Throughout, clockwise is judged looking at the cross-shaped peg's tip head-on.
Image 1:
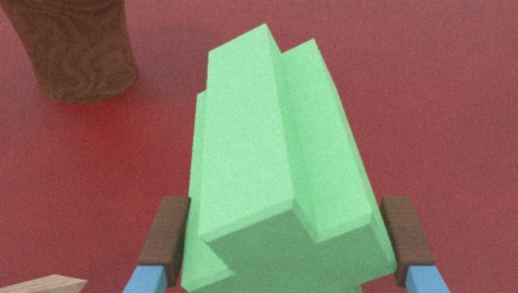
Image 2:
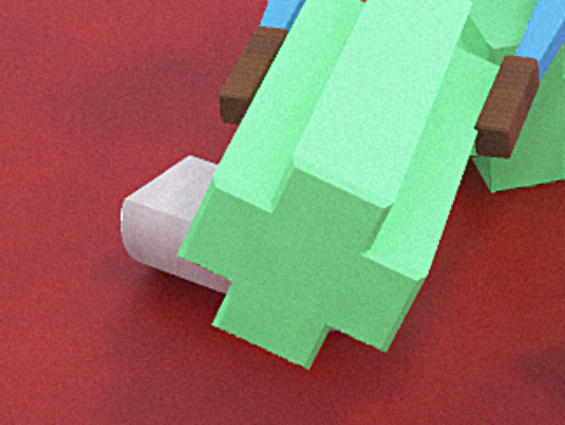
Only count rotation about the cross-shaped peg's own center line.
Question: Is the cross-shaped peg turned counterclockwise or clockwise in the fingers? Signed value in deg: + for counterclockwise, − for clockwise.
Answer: -25

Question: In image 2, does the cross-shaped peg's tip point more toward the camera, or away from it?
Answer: toward
